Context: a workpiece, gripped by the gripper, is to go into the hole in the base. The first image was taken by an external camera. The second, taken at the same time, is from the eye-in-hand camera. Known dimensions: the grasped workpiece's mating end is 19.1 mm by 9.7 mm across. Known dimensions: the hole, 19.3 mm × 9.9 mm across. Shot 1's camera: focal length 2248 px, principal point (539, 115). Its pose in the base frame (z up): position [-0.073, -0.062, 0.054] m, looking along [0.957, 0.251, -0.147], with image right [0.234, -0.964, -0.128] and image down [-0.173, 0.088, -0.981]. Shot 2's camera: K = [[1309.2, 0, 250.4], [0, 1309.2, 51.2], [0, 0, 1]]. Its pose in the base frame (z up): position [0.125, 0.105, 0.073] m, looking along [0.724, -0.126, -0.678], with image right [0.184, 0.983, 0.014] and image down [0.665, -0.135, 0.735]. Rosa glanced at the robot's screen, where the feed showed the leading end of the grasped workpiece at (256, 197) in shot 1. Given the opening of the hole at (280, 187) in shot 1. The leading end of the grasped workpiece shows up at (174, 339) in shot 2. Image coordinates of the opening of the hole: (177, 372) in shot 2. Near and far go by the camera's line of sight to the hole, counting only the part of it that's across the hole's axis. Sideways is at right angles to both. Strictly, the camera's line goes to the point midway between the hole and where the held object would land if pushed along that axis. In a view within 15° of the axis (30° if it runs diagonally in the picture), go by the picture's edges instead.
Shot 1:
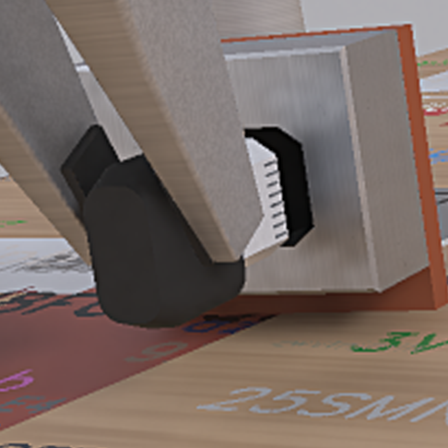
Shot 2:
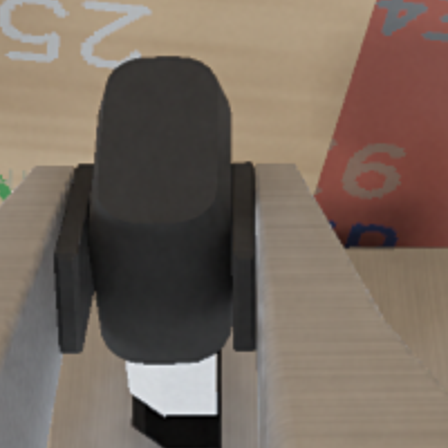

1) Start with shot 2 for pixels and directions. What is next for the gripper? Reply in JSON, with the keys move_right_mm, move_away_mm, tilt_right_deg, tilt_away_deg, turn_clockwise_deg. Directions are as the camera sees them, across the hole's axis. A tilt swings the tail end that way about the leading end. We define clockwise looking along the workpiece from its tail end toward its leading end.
{"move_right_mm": 0.1, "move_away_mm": 0.0, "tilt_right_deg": 0, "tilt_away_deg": 0, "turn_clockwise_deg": 0}
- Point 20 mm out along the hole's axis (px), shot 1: (213, 215)
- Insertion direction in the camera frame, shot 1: [0.41, -0.19, 0.89]
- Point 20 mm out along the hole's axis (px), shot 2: (170, 280)
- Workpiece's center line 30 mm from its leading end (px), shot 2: (162, 181)
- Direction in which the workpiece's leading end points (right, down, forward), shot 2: [0.00, 0.68, 0.73]
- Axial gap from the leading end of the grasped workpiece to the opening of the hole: 7.5 mm
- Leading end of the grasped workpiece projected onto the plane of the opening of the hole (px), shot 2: (177, 372)
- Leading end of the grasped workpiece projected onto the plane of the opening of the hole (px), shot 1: (280, 187)
